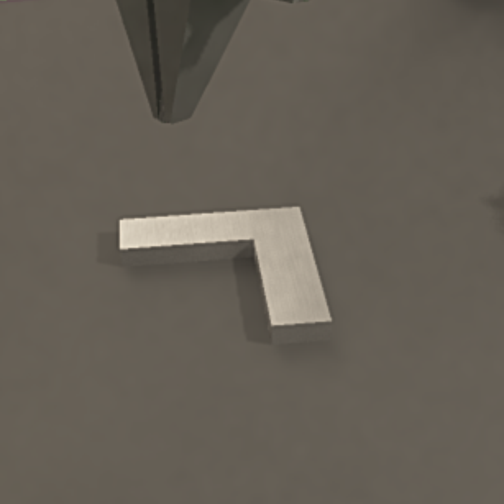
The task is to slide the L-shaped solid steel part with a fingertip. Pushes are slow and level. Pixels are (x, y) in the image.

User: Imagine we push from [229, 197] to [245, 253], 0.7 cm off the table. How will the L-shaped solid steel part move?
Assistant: It slides along with almost no turn.
